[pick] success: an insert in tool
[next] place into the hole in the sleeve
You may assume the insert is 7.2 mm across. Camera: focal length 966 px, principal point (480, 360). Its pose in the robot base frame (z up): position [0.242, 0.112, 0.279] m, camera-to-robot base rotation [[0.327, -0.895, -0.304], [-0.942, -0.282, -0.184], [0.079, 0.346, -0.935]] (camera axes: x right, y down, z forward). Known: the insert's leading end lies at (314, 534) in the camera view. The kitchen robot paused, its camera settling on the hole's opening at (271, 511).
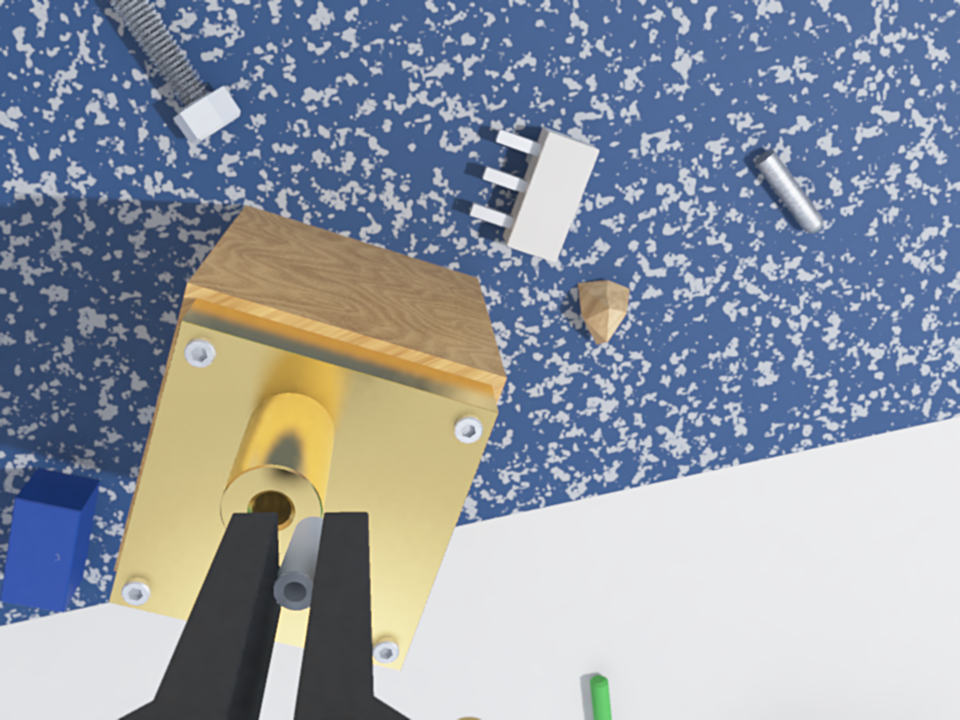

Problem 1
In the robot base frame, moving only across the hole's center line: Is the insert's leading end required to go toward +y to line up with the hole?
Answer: Yes
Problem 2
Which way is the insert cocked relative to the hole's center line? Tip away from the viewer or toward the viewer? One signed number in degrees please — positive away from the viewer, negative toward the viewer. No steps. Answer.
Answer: +1
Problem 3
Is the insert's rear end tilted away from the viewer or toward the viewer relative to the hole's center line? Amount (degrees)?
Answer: Toward, 1°
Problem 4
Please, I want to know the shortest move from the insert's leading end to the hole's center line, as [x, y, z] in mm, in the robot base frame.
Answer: [-4.7, 8.1, 0.0]
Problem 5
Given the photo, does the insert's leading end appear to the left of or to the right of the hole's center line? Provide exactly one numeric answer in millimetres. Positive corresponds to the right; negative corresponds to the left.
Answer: +8.5
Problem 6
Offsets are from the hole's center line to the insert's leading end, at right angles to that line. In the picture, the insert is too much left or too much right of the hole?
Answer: Too much right
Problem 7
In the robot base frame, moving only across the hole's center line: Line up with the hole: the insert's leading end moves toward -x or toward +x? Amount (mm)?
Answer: -x, 4.7 mm
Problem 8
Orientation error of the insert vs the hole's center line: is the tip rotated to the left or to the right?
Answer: Right
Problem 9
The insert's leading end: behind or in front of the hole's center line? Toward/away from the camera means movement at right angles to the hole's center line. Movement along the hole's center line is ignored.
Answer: In front
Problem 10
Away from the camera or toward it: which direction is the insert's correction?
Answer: Away from the camera.
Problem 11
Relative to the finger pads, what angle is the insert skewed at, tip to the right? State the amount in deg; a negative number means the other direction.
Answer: +5
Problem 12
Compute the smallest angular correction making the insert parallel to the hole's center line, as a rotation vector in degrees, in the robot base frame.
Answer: [5, -1, 0]
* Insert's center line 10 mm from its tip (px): (304, 563)
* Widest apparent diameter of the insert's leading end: 41 px
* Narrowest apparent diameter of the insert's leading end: 36 px
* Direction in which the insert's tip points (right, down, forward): [0.00, -0.31, 0.95]
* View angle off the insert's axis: 30°
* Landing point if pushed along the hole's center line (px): (319, 501)
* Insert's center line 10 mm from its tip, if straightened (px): (309, 565)
